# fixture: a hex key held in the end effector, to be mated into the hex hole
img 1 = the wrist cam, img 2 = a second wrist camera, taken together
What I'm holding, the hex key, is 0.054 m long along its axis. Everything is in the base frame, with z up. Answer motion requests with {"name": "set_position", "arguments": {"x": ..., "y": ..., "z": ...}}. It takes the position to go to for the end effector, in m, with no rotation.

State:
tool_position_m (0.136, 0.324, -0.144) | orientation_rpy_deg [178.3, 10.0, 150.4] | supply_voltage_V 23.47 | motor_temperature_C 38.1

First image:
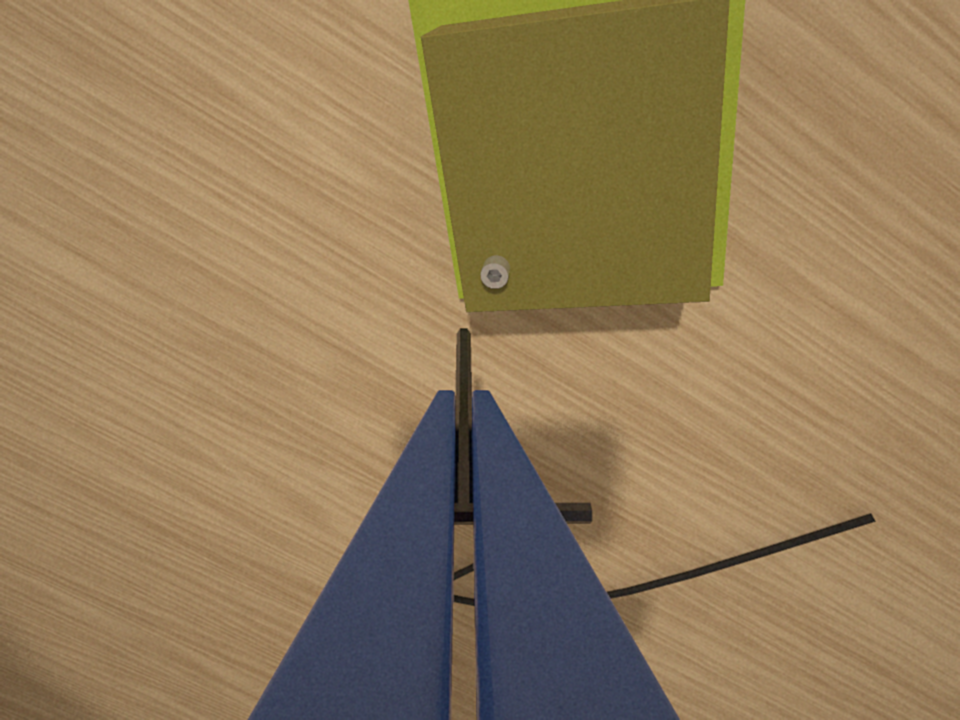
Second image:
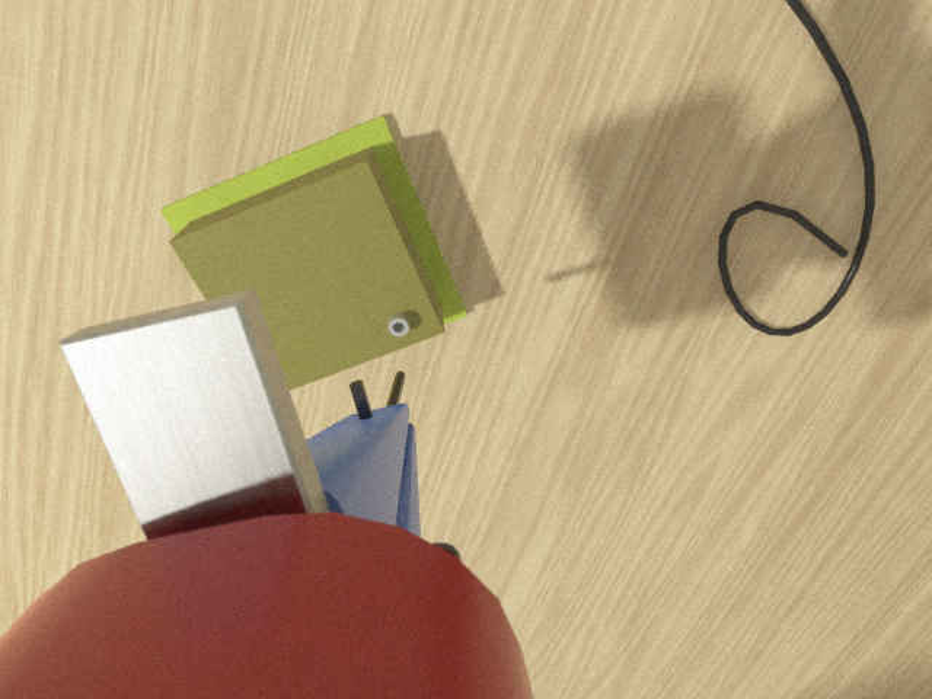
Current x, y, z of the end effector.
(0.136, 0.324, -0.144)

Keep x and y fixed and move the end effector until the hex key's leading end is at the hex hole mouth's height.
{"name": "set_position", "arguments": {"x": 0.136, "y": 0.324, "z": -0.171}}
